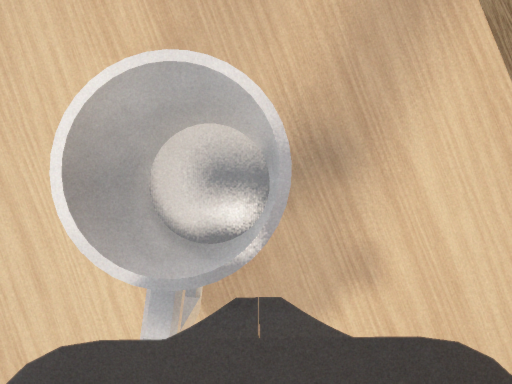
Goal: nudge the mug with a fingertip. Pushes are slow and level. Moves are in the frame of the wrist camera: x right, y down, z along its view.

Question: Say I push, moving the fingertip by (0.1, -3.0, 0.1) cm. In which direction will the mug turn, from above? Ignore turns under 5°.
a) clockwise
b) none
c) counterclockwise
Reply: c

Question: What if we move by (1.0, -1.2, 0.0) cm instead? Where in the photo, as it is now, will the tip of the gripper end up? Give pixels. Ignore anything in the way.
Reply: (288, 266)

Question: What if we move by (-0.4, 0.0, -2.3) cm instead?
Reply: (245, 332)

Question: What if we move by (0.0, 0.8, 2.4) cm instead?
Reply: (258, 302)

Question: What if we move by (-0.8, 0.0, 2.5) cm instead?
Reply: (239, 282)
